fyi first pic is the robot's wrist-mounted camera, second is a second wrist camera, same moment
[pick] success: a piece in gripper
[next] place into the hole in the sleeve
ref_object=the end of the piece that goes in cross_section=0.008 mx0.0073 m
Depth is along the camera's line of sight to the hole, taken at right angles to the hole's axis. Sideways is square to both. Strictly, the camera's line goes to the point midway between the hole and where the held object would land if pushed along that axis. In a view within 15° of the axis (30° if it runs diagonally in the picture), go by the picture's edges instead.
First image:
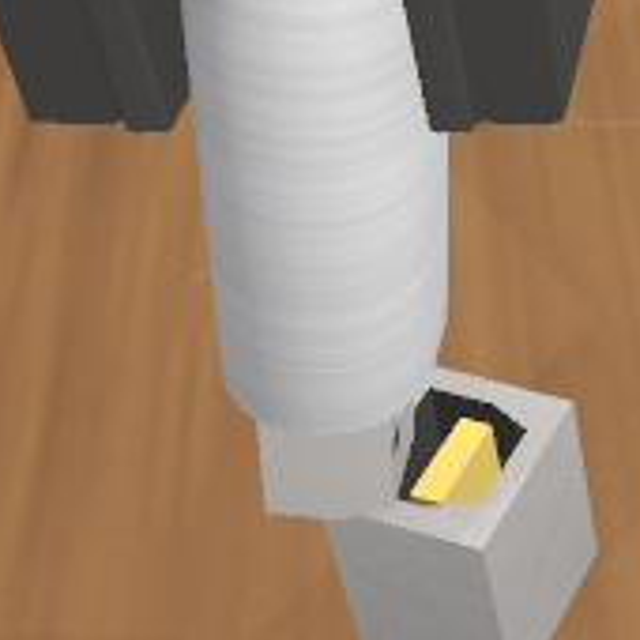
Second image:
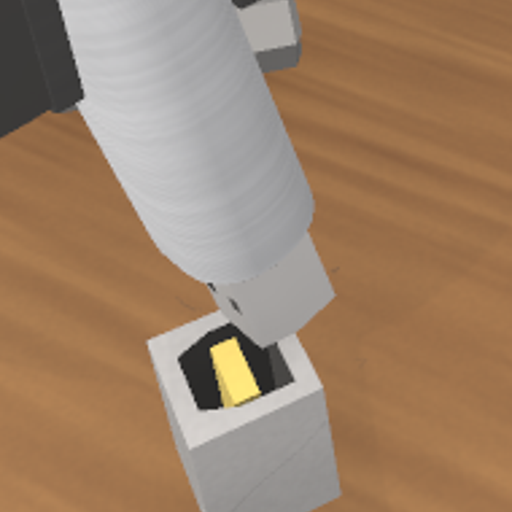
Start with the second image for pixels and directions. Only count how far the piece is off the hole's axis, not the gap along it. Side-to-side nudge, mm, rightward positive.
-4.4 mm
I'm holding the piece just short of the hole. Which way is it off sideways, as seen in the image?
Right.
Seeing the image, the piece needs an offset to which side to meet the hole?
The left
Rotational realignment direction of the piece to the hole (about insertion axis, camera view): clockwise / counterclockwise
clockwise
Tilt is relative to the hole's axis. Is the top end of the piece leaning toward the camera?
Yes
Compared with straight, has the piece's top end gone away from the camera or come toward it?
Toward
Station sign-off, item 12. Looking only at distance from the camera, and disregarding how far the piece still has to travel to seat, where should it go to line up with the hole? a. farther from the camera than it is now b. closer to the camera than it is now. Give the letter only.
b
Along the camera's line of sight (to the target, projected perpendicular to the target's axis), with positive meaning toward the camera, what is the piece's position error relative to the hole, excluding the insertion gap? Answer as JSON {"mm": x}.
{"mm": -4.4}
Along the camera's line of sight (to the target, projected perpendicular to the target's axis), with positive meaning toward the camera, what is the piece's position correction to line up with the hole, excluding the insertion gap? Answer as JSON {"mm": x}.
{"mm": 4.4}
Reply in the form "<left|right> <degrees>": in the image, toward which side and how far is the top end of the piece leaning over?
left 9
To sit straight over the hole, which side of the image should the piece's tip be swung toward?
Left
